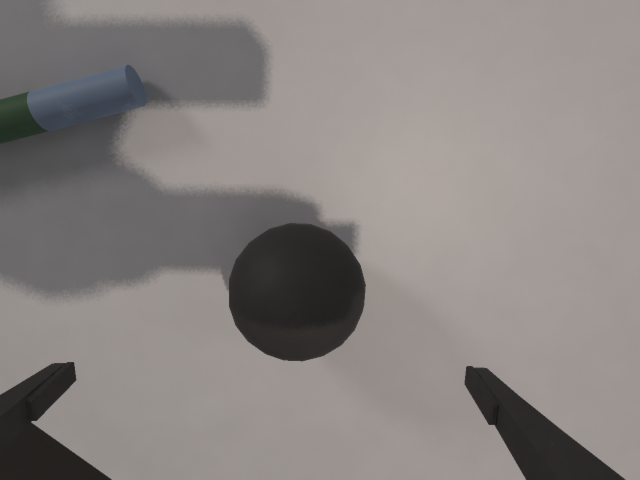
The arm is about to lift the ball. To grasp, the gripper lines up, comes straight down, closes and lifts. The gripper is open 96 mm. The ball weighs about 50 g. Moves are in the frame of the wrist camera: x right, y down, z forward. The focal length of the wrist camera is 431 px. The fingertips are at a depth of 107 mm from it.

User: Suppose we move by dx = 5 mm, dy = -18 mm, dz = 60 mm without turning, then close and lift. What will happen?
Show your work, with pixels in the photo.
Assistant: Open fingertips: [177, 276] and [426, 279]
Their height above the table: 32 mm
Way in: clear.
The fingers overlap it by 22 mm from their tips.
Width at the pads: 51 mm
Once gripped, the pads press on it about 15° from head-on.
Weight: about 50 g
Center of mass: [297, 291], 7 mm horizontally from the middle of where it's gripped
The pads can hold that.
Answer: It's held firmly, and lifts cleanly.

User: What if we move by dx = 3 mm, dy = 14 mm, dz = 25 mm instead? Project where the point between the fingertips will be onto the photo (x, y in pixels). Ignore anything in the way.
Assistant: [290, 391]

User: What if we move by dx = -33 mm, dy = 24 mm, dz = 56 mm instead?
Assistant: [201, 390]

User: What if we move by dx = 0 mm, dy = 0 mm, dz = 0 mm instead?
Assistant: [272, 372]
